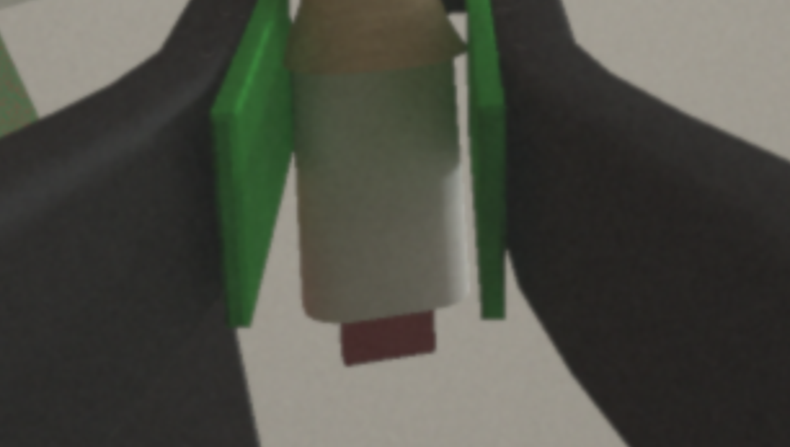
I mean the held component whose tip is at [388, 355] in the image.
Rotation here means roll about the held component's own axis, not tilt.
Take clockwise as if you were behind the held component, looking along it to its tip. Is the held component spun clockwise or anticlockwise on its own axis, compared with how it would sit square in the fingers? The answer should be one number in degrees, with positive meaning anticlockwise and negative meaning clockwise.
11
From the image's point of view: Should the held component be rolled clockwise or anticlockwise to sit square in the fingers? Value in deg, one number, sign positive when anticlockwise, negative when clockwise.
-11
